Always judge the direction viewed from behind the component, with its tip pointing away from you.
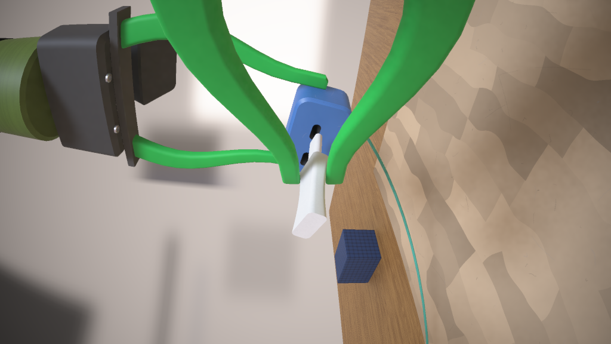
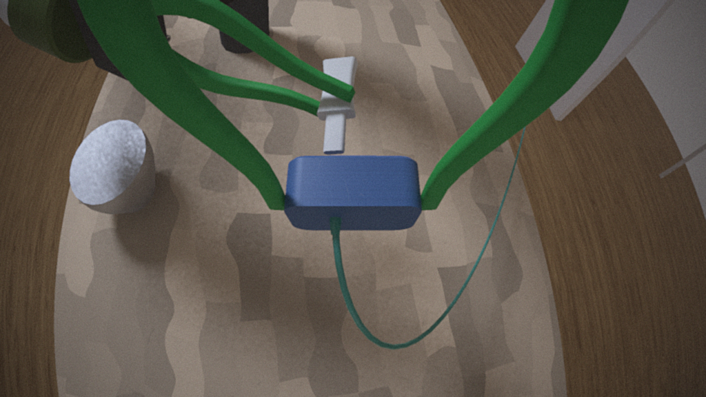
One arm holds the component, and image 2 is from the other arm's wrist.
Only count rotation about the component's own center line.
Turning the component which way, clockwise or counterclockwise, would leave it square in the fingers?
counterclockwise

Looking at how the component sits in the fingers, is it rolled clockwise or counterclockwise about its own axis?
clockwise
